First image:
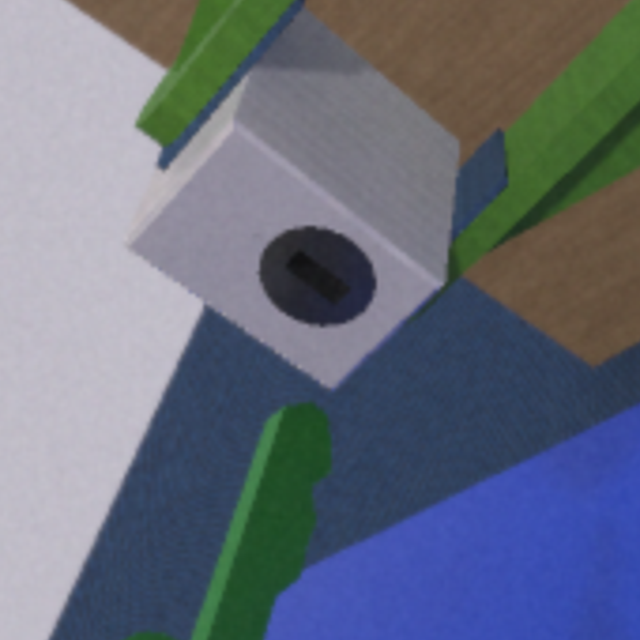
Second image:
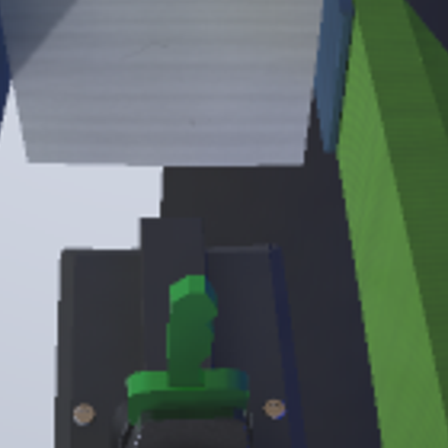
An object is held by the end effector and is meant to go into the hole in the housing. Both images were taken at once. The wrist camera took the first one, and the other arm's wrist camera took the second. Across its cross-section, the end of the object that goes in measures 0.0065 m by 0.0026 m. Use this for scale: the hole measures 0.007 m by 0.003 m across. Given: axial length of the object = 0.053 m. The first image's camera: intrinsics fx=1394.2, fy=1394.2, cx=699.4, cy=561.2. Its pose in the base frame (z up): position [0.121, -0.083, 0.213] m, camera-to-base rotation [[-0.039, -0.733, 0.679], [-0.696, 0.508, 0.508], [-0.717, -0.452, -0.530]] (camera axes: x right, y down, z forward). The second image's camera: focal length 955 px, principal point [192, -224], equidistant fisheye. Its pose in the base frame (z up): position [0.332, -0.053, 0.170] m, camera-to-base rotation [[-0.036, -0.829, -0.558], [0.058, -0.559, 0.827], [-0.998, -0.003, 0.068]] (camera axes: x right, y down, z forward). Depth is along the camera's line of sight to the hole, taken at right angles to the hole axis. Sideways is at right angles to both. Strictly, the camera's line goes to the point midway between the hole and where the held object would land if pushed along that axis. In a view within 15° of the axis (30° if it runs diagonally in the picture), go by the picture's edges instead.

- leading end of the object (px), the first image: [310, 415]
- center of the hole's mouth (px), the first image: [317, 277]
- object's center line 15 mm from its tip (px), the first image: [277, 522]
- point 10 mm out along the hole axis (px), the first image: [306, 327]
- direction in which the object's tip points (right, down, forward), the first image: [-0.02, -0.68, 0.73]
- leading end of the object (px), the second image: [196, 283]
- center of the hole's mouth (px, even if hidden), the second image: [196, 107]
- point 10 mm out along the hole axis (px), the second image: [195, 163]
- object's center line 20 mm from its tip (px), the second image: [191, 345]
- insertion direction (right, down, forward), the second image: [0.00, -0.87, -0.49]
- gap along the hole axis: 29.7 mm
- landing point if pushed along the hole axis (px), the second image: [197, 140]
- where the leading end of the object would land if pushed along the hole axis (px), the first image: [345, 252]
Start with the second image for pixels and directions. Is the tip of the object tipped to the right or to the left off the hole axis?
right
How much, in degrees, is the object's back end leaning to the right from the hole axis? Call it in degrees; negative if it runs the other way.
-2
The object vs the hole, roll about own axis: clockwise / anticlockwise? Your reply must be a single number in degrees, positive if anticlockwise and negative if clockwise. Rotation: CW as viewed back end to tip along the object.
-3
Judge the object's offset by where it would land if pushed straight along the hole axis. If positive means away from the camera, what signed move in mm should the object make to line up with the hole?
+4.6 mm
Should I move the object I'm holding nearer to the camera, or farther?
I should move it farther.
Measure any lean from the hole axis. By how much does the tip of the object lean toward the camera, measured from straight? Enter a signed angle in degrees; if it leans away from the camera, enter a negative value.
3°
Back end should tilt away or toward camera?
toward
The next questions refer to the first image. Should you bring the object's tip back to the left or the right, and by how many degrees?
The left, 3°
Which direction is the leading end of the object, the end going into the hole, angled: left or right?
right
